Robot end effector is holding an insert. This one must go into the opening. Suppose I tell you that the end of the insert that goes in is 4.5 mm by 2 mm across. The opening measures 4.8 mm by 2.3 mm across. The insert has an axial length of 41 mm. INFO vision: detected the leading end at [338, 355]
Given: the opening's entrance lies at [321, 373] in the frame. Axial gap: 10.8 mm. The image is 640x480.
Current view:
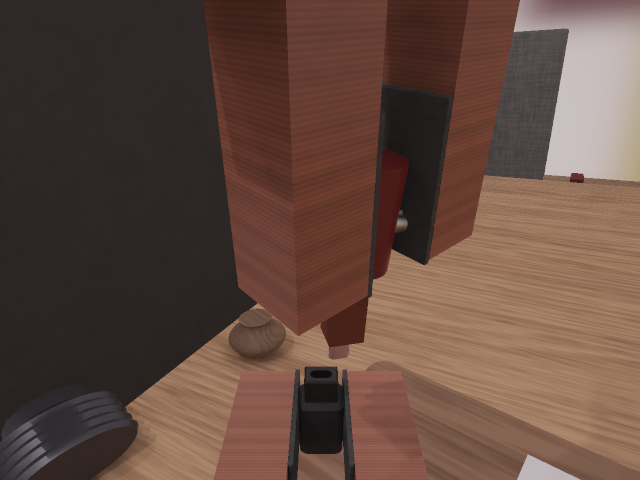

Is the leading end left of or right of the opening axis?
Right
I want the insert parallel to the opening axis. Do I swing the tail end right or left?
Left
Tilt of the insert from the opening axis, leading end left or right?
Left
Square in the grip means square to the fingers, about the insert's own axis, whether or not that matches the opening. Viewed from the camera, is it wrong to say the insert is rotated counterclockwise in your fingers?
Yes
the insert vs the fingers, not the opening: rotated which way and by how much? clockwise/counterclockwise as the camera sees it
clockwise, 25°
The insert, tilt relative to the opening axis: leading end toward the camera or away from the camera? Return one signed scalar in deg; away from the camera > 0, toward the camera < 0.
0
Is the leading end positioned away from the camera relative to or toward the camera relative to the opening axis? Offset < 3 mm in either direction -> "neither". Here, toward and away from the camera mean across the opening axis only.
Toward
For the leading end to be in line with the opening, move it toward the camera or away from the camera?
Away
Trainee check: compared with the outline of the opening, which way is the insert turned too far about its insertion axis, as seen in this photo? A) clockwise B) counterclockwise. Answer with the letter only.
B
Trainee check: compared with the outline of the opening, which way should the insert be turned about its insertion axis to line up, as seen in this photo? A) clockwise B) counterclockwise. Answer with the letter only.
A
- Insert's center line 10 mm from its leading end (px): [344, 316]
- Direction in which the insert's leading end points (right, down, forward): [-0.09, 0.86, 0.49]
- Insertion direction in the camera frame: [0.00, 0.87, 0.50]
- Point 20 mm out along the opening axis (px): [321, 302]
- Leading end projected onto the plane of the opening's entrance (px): [337, 392]
